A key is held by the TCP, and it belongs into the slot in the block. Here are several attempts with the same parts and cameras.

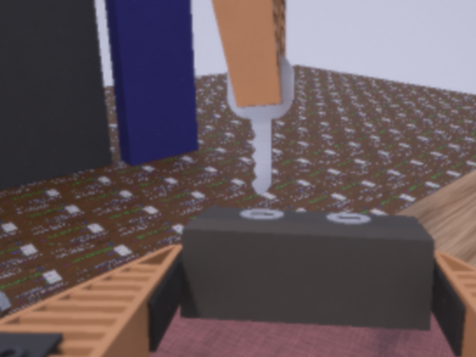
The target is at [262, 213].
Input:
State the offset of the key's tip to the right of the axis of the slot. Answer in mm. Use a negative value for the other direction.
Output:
0

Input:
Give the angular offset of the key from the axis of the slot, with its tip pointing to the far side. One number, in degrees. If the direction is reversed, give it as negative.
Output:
-1

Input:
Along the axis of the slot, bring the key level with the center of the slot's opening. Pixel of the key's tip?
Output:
[260, 210]

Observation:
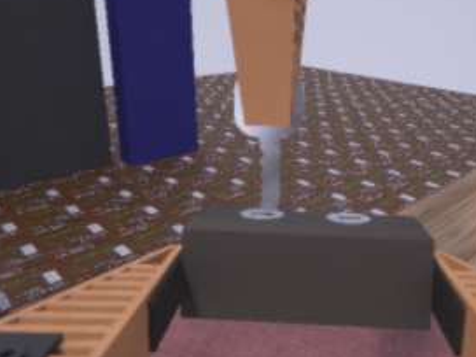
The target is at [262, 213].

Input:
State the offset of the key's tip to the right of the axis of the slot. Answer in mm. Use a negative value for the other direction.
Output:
2

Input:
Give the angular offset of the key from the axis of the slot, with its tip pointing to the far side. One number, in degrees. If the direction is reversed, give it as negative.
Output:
6

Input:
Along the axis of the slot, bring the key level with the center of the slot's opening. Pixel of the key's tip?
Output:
[268, 214]

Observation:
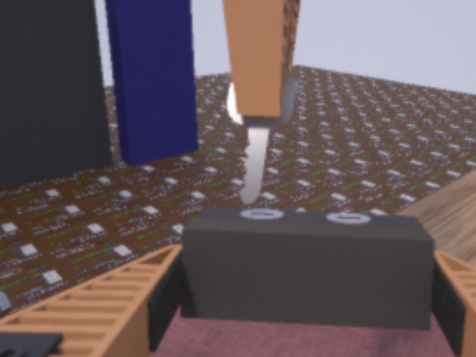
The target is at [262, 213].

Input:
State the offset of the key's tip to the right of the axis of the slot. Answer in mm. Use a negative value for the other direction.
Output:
-4

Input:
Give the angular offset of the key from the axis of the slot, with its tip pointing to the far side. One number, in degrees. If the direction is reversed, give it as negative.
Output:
-13

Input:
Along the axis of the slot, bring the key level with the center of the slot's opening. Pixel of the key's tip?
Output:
[247, 215]

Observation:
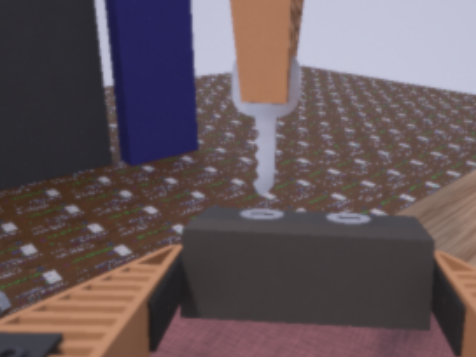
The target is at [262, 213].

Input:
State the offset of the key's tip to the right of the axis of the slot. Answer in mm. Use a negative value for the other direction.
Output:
0

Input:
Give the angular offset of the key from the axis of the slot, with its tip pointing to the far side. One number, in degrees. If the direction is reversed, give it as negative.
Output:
0

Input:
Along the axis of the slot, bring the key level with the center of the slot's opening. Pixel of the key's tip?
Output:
[262, 213]

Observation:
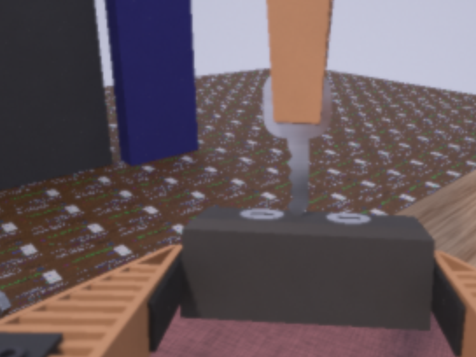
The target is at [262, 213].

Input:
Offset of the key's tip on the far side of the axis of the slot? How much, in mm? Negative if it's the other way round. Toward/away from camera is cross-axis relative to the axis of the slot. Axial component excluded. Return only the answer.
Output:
-1

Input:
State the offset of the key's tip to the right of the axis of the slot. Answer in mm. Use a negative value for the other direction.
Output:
10

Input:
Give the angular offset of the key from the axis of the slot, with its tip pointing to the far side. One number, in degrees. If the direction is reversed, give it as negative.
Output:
0

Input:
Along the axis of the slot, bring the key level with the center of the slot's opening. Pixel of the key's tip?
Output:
[297, 215]

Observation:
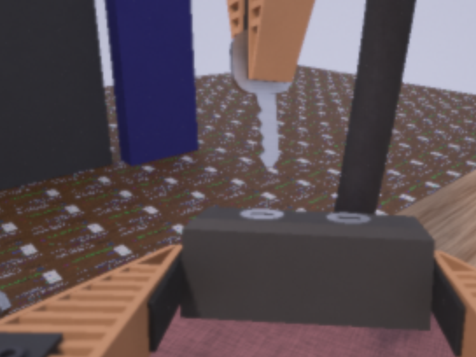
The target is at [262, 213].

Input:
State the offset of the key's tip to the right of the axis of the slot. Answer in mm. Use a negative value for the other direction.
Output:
1

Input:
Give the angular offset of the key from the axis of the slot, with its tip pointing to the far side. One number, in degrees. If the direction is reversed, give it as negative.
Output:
-3

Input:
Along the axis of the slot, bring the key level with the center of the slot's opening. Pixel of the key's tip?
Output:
[266, 208]

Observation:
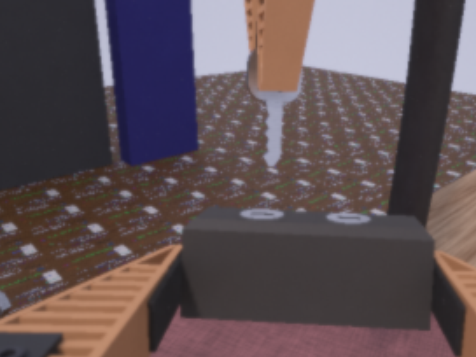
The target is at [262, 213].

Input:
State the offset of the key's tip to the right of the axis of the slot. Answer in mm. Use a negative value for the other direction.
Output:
2

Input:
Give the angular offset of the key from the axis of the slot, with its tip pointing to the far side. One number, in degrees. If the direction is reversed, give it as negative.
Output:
-4

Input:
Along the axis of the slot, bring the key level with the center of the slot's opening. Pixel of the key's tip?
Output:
[269, 196]

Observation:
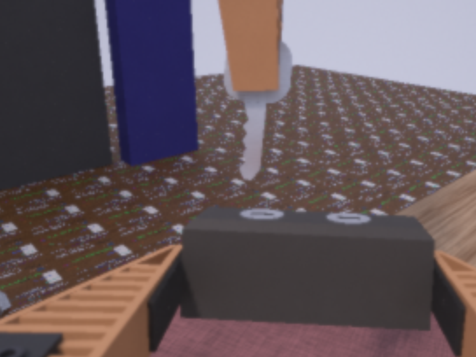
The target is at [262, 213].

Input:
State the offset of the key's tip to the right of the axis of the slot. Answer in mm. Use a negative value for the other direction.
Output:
-4

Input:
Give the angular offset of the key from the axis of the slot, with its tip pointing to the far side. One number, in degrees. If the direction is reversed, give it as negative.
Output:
-6

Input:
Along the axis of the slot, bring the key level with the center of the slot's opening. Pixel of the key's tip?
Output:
[246, 213]
